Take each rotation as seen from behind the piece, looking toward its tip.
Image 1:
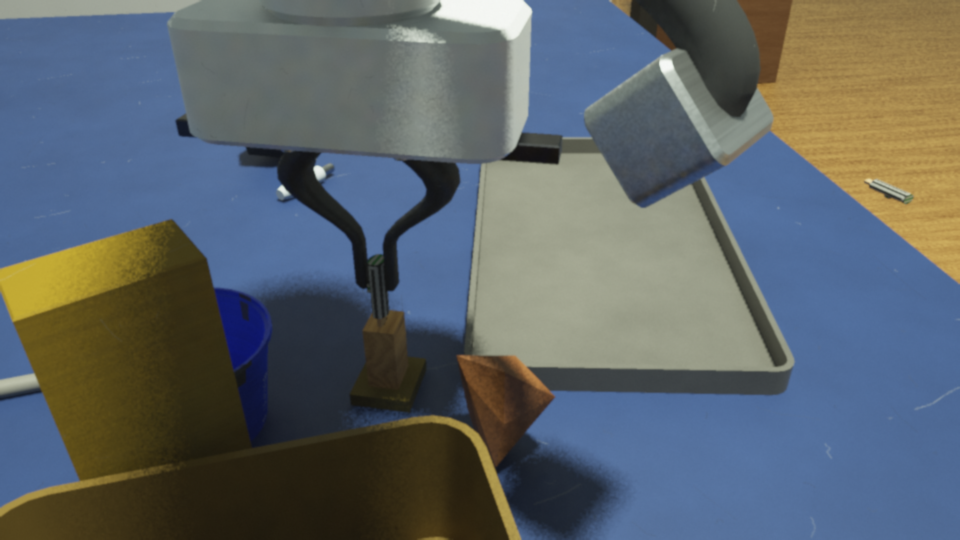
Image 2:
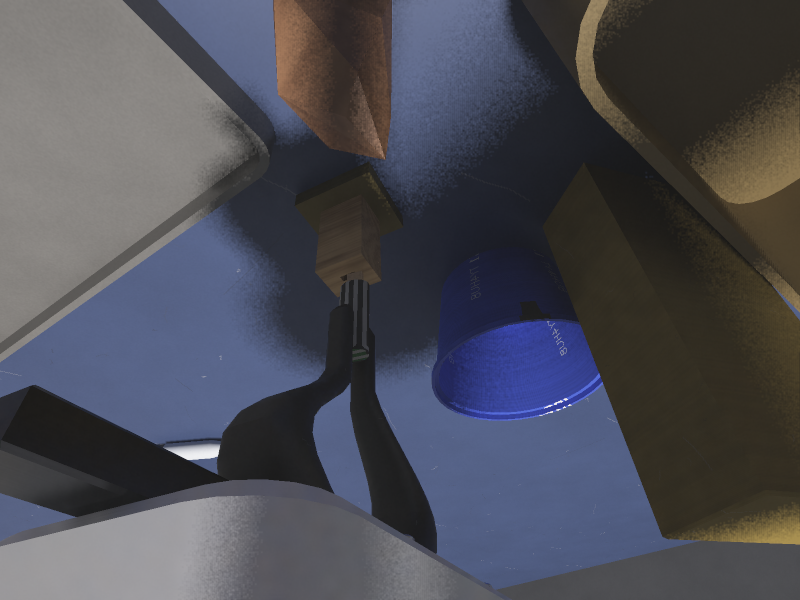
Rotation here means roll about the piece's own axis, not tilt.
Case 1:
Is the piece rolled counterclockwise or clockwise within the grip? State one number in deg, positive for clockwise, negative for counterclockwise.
8
